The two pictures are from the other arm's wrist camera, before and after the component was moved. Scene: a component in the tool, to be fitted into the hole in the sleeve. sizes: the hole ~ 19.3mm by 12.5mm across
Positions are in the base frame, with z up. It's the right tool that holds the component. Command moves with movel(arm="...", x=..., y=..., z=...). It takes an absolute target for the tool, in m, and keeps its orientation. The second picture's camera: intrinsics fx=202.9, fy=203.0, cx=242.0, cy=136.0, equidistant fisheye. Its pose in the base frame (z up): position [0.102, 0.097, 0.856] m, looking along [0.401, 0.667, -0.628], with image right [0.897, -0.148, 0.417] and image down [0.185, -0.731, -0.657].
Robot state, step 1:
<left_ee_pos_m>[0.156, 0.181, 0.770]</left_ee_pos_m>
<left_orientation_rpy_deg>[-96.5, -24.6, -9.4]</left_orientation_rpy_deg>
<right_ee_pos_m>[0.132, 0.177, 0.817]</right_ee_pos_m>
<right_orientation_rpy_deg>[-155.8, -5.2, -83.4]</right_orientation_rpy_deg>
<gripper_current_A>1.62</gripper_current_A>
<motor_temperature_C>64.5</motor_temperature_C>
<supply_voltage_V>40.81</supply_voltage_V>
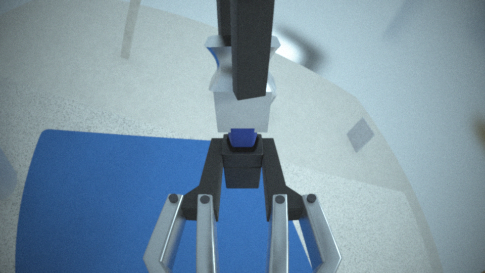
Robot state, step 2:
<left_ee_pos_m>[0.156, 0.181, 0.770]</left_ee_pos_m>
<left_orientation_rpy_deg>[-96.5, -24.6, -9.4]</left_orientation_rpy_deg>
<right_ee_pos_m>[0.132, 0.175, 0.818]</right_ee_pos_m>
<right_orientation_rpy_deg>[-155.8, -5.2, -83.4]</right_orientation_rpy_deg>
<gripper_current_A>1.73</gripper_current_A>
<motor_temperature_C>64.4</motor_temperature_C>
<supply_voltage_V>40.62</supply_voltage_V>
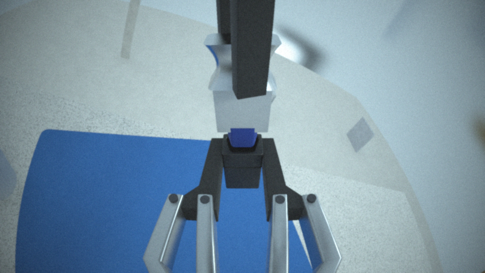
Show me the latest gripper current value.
1.73 A
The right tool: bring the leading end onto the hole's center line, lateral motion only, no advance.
movel(arm="right", x=0.132, y=0.175, z=0.818)
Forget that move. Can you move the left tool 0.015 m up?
movel(arm="left", x=0.156, y=0.181, z=0.785)
